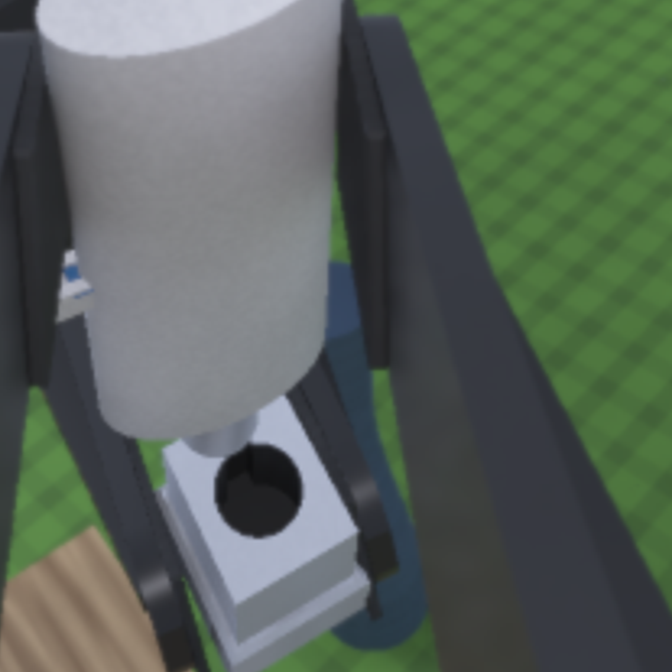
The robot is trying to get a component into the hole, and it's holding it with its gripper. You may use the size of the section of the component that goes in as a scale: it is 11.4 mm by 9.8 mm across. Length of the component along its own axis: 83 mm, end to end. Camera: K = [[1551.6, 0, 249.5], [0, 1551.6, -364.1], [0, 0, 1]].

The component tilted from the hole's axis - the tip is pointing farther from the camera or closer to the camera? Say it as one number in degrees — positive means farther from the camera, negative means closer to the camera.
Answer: 0
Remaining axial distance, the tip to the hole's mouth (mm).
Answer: 20 mm
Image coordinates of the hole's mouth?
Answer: (258, 489)
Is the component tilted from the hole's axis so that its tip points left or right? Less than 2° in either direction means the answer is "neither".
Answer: neither
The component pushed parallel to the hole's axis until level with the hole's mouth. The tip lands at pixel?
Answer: (220, 484)
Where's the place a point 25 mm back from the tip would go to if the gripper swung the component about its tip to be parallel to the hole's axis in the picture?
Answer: (210, 312)
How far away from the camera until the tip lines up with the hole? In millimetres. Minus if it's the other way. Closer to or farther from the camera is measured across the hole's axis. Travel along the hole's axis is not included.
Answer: -1
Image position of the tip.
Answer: (216, 415)
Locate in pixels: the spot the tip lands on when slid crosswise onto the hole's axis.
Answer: (257, 420)
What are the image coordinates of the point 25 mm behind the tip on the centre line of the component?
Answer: (211, 312)
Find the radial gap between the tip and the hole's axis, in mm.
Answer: 5
